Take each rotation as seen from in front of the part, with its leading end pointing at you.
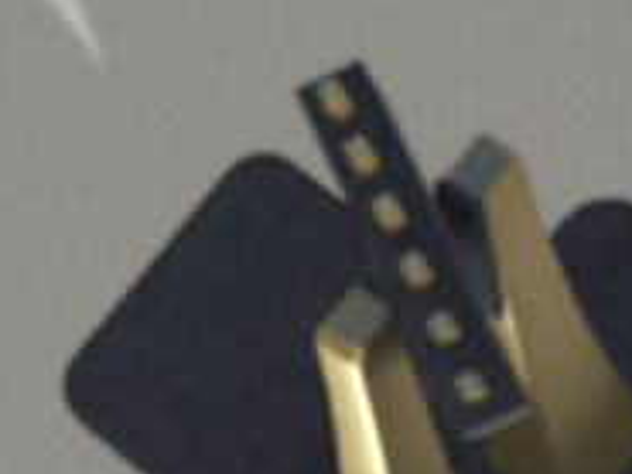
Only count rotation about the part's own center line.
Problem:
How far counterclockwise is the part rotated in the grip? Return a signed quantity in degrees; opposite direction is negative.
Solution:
-28

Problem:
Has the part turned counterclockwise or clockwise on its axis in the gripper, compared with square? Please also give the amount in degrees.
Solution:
28 deg clockwise
